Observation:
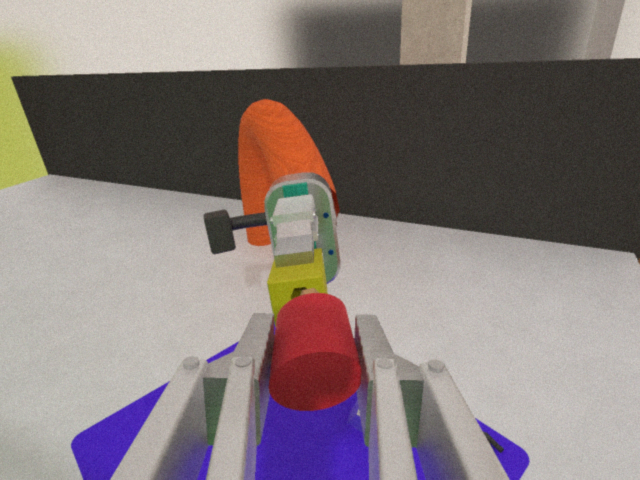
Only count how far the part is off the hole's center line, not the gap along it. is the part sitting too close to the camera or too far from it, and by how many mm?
too close to the camera, 12.8 mm
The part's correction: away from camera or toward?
Away from the camera.
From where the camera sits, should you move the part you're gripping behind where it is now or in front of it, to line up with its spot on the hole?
Behind
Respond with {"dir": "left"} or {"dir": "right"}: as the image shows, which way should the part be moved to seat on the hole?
{"dir": "left"}
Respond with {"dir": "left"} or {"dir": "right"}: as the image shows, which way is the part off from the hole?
{"dir": "right"}
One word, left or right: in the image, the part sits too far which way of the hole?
right
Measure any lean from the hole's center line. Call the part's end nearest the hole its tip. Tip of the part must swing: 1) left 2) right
2
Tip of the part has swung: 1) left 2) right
1
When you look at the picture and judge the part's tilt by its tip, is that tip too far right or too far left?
The tip is too far left.
